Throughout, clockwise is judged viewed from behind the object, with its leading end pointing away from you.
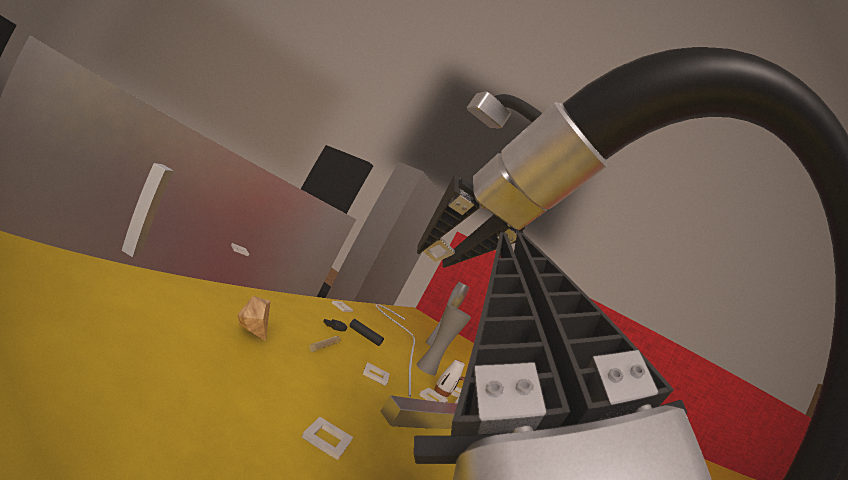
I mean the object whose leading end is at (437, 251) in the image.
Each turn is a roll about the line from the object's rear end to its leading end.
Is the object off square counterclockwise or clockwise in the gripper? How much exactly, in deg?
15 deg counterclockwise
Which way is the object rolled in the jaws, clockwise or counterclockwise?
counterclockwise
